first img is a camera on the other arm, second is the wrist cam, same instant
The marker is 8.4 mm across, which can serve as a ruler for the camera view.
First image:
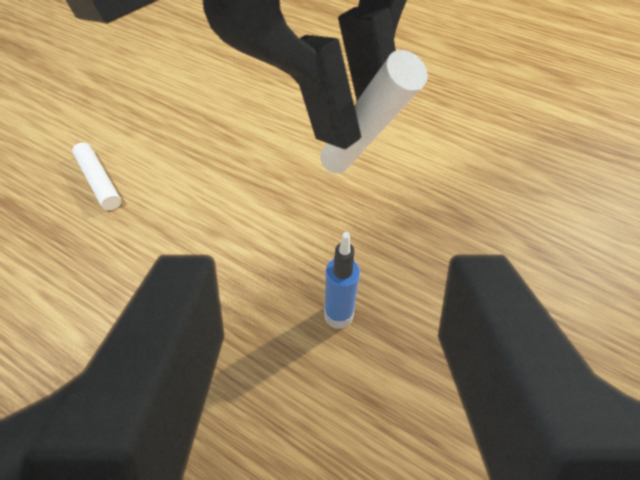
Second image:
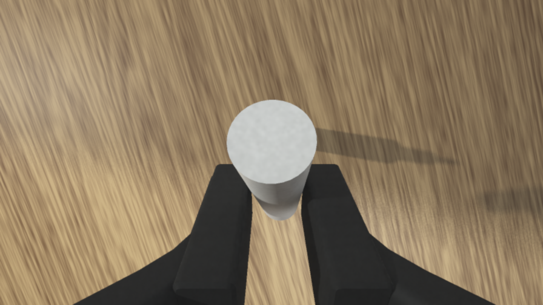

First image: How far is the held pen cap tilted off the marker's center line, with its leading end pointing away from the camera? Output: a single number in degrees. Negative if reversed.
16

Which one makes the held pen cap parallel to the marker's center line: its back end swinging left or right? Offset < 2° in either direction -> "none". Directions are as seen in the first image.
Left

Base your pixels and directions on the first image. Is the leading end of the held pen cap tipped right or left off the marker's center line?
Left

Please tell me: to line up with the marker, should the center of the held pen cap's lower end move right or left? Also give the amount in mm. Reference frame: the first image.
5.8 mm right

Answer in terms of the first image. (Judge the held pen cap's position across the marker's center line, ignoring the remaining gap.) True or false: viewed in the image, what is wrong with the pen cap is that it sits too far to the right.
False

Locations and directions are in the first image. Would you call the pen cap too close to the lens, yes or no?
No

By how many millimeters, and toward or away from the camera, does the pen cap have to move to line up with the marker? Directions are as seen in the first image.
18.3 mm toward the camera.

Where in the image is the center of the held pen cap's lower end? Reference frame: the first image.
[334, 159]

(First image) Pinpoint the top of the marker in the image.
[346, 234]

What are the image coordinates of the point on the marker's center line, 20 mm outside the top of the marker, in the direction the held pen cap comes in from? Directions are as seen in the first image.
[349, 200]

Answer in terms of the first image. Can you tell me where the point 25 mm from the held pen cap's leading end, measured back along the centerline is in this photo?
[363, 124]

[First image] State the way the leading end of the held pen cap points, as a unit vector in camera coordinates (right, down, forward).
[-0.31, 0.25, 0.92]

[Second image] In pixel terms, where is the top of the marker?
[305, 143]

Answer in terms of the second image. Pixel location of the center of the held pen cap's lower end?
[279, 202]

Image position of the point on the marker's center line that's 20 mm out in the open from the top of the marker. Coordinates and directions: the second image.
[312, 148]

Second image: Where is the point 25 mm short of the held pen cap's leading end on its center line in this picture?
[277, 185]

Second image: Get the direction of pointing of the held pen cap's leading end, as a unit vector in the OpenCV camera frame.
[0.06, 0.32, 0.95]

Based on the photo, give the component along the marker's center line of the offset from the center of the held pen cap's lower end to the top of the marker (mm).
19.5

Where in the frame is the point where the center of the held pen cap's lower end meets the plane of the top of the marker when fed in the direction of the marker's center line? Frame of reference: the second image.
[279, 187]

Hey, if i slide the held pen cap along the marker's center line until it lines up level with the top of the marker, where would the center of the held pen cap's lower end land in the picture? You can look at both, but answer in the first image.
[333, 194]

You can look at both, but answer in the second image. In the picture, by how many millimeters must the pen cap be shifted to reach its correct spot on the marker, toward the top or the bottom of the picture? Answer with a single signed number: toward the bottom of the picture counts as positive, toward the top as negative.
-16.7 mm

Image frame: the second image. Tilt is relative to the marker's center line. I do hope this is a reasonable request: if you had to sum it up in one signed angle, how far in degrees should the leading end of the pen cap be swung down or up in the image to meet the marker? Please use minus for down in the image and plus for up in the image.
+25°

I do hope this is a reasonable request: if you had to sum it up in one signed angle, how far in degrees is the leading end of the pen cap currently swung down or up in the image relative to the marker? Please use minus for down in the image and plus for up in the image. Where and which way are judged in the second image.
-25°
